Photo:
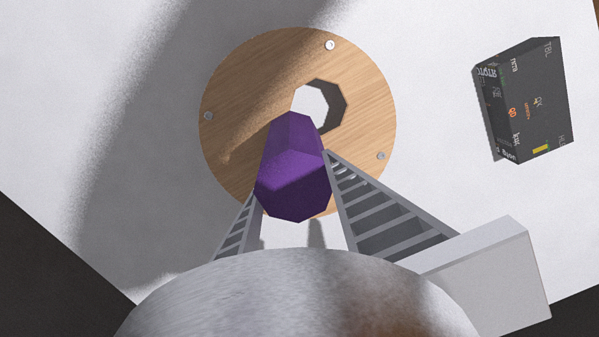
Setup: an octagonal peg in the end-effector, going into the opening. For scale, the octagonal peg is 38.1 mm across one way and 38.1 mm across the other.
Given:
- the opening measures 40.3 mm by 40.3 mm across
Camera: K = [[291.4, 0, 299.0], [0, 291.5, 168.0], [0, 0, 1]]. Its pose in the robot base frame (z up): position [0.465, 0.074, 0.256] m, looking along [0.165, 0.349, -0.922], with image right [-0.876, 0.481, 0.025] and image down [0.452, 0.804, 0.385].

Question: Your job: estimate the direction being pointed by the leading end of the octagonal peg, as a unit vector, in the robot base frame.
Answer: [0.00, 0.00, -1.00]

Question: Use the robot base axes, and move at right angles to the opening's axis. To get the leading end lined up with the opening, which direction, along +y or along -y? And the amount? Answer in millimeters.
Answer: -y, 9.6 mm

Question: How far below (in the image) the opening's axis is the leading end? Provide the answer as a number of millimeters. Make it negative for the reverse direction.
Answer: 21.6

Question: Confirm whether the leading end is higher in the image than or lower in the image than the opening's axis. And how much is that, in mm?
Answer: Lower, 21.6 mm

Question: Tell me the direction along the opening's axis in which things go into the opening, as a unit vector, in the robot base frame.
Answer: [0.00, 0.00, -1.00]
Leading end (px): (292, 136)
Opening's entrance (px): (318, 108)
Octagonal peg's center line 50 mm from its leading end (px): (293, 160)
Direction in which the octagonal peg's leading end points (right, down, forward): [-0.03, -0.39, 0.92]
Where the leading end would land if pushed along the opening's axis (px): (292, 136)
